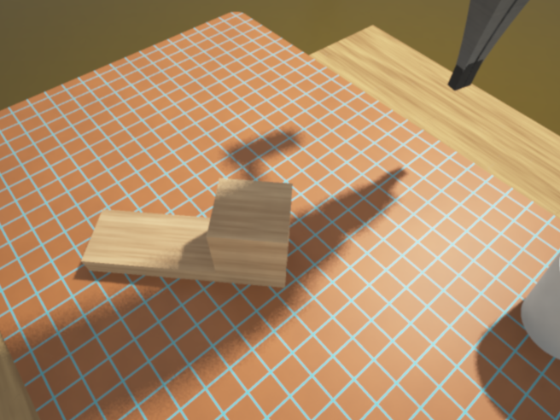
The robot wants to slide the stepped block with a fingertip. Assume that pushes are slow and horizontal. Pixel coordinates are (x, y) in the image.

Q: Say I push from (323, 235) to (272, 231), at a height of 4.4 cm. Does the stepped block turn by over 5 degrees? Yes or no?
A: No
